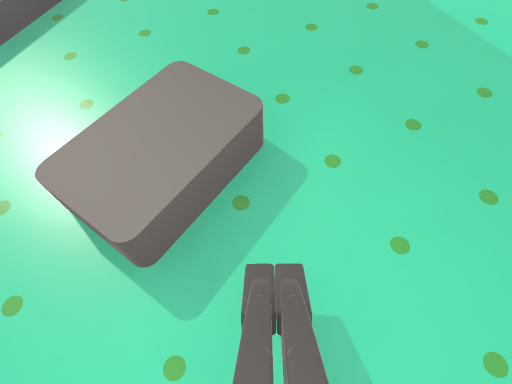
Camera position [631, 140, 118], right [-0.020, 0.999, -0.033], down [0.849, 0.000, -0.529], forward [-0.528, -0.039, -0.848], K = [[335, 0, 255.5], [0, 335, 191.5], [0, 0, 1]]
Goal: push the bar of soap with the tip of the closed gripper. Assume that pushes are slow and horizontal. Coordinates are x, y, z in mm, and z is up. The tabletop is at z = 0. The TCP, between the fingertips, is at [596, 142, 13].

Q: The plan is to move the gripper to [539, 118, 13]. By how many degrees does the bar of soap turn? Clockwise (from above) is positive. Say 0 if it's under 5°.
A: -24

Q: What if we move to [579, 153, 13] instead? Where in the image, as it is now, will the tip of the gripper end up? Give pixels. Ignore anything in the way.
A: [308, 226]

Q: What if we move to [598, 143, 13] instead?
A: [279, 281]

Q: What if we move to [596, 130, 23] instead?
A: [234, 262]
